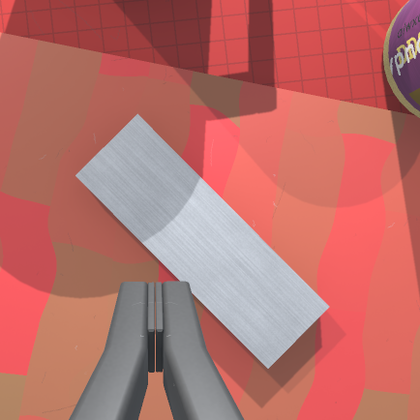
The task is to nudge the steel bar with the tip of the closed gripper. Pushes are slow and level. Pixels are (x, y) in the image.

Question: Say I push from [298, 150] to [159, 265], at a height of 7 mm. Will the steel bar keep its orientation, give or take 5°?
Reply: No
